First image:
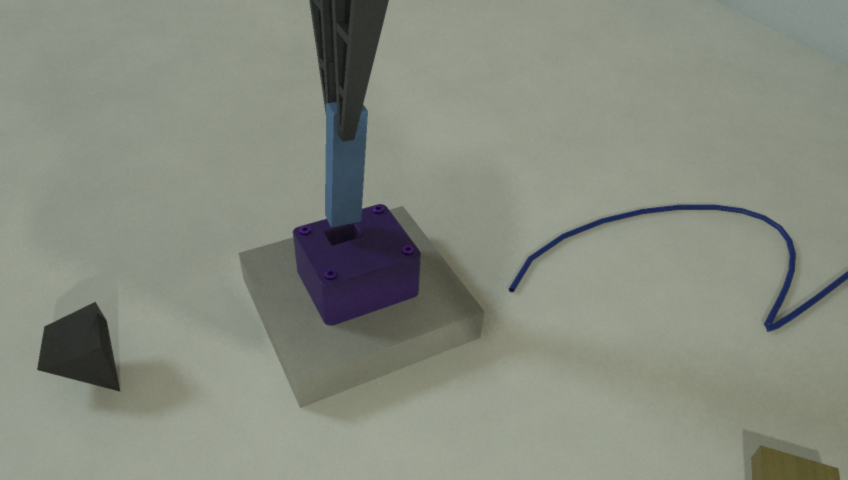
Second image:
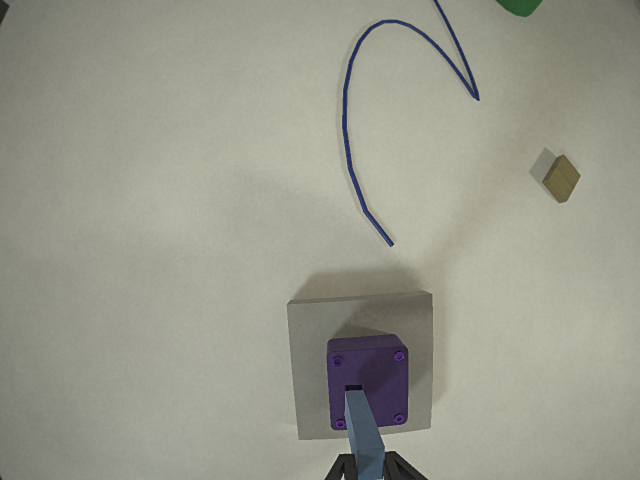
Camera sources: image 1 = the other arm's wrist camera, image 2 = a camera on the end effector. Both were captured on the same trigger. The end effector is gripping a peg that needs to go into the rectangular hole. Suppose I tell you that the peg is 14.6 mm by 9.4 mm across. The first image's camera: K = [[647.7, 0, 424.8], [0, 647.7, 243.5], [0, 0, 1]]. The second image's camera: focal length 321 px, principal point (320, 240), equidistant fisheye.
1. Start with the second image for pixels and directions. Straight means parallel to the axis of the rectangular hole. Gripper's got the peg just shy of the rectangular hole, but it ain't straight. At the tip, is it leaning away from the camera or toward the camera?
Away
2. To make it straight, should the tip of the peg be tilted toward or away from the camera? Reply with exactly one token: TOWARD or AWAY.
TOWARD
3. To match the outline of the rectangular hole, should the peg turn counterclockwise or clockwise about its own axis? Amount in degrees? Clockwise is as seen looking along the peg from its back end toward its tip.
3° counterclockwise
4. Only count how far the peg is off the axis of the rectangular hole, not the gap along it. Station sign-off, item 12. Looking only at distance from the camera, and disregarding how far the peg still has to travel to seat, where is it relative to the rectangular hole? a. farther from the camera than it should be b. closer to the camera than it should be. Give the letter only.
b
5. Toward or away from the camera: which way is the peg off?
Toward the camera
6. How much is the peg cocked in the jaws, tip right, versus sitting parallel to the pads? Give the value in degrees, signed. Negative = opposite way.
-2
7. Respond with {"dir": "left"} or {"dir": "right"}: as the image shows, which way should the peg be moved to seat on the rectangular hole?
{"dir": "right"}
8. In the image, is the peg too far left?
Yes
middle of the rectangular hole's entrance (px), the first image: (343, 233)
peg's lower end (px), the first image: (343, 218)
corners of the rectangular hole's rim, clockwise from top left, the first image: (324, 232), (353, 223), (362, 235), (332, 244)
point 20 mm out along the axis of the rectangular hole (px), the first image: (341, 200)
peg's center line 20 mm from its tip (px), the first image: (344, 184)
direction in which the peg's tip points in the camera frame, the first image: [-0.11, 0.74, 0.67]
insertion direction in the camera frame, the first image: [-0.05, 0.74, 0.67]
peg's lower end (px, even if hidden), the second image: (353, 402)
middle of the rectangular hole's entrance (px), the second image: (355, 397)
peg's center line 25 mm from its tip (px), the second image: (359, 423)
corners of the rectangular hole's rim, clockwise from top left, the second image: (345, 385), (364, 384), (365, 408), (346, 410)
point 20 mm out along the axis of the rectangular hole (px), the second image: (358, 414)
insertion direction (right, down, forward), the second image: [0.03, 0.05, 1.00]
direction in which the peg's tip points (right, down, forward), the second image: [0.00, 0.10, 0.99]
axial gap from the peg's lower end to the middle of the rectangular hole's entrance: 8.0 mm
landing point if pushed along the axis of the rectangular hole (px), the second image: (352, 396)
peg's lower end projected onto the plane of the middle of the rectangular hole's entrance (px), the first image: (343, 231)
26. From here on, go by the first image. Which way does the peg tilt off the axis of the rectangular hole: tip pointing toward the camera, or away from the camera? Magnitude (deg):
1° away
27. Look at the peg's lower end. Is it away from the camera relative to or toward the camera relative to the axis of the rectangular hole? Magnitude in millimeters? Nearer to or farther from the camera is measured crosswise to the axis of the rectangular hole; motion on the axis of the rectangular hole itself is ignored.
1.6 mm away
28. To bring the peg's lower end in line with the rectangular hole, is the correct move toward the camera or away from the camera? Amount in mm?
1.6 mm toward
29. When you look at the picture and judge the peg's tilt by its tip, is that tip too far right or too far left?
The tip is too far left.
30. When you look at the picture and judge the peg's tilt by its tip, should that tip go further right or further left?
The tip should go further right.
